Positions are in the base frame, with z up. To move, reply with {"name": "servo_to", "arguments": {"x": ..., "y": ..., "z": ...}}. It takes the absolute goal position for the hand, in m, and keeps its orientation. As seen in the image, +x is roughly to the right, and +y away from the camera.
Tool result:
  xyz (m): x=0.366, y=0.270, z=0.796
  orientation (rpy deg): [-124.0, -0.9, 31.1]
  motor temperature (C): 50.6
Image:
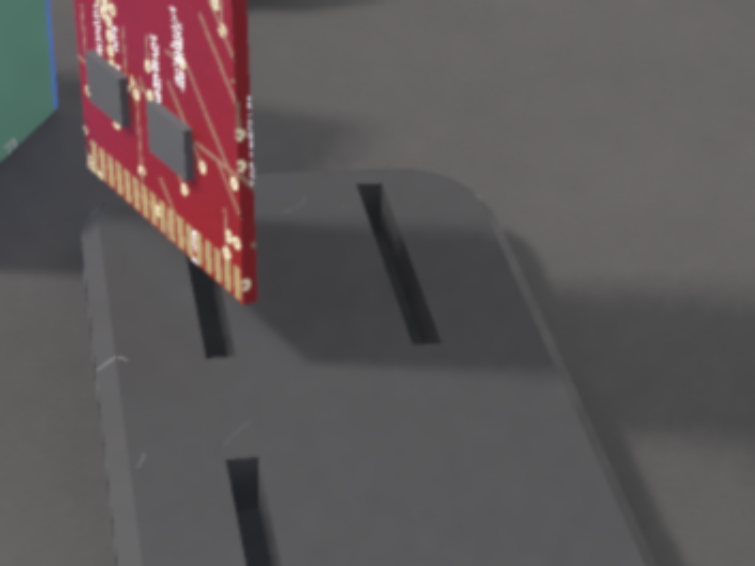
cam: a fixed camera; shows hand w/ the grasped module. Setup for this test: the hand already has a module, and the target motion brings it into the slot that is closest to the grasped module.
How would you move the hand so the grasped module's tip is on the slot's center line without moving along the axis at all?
{"name": "servo_to", "arguments": {"x": 0.369, "y": 0.273, "z": 0.796}}
